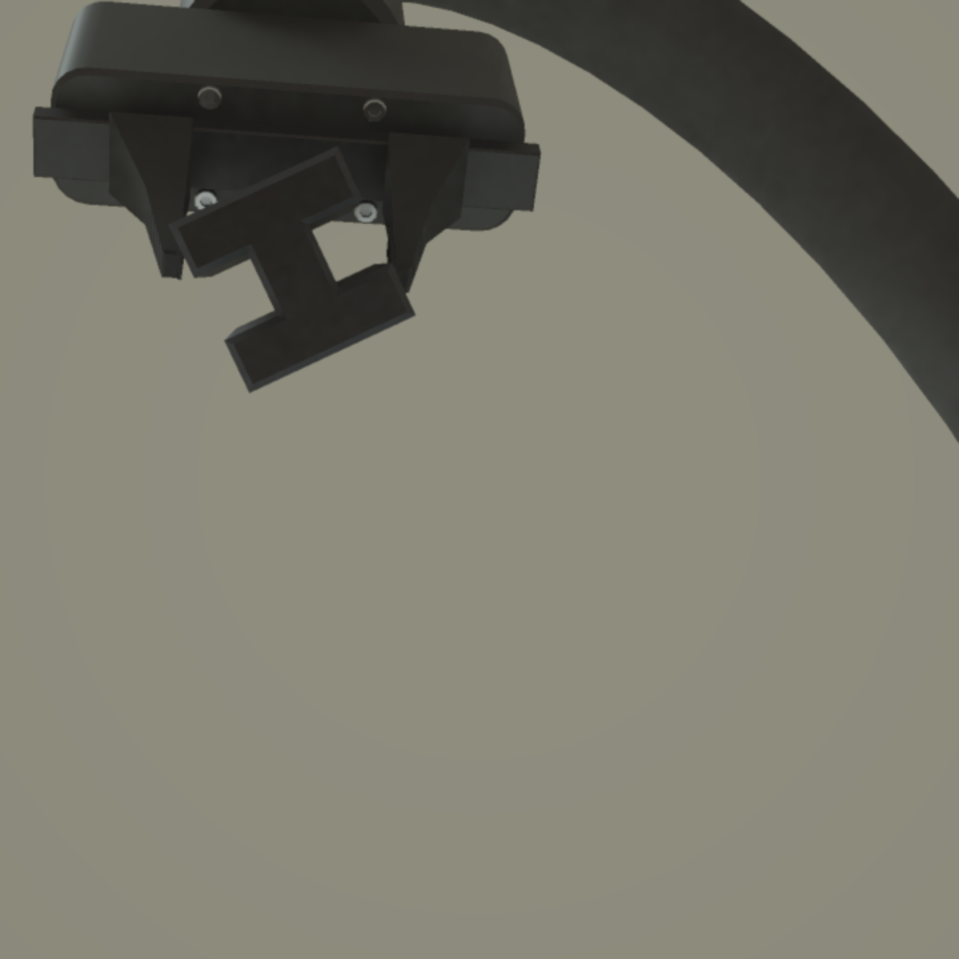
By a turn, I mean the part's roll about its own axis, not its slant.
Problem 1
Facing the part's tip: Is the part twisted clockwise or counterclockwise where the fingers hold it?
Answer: counterclockwise

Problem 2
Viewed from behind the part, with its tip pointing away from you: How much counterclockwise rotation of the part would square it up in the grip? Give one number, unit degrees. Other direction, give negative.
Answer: 28.5

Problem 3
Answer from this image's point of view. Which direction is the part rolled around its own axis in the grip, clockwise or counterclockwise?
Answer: counterclockwise
